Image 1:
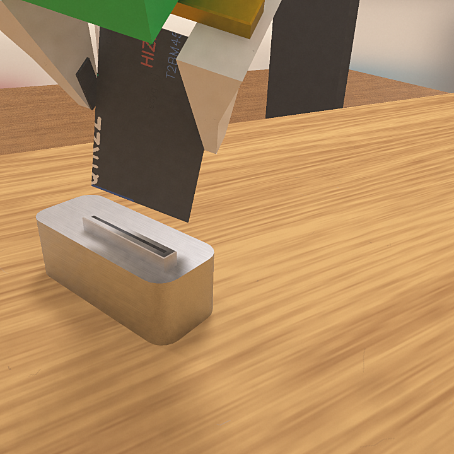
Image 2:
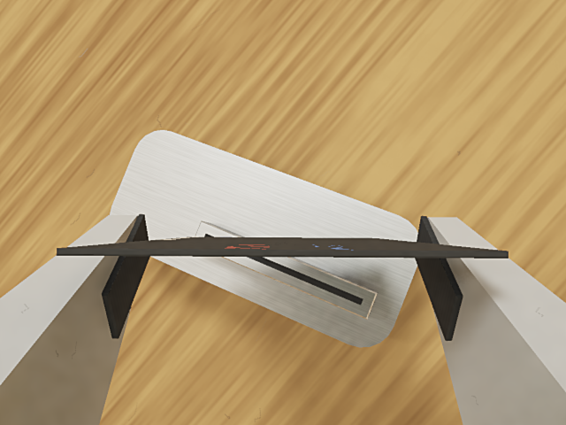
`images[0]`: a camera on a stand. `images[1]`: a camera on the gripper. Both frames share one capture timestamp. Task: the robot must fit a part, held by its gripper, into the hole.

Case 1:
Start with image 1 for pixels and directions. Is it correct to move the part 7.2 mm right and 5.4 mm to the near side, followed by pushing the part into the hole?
No. That move goes the wrong way. Swing the part's back end 9° left and 10° to the far side, pivoting on its tip. Turn it 21° clockwise, as seen from its back end. Shift the part 7.2 mm left and 5.4 mm to the near side. Then push it straight in.
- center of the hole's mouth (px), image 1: (126, 232)
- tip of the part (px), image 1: (139, 203)
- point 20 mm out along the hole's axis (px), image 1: (123, 197)
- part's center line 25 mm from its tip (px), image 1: (144, 161)
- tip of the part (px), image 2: (282, 238)
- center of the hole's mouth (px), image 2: (279, 267)
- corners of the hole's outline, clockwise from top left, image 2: (206, 233), (362, 298), (359, 304), (204, 239)
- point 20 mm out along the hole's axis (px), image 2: (264, 267)
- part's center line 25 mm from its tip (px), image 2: (282, 241)
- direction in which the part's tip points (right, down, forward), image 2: [0.00, 0.03, 1.00]
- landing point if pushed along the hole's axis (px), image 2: (291, 241)
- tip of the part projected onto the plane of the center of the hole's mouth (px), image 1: (140, 226)
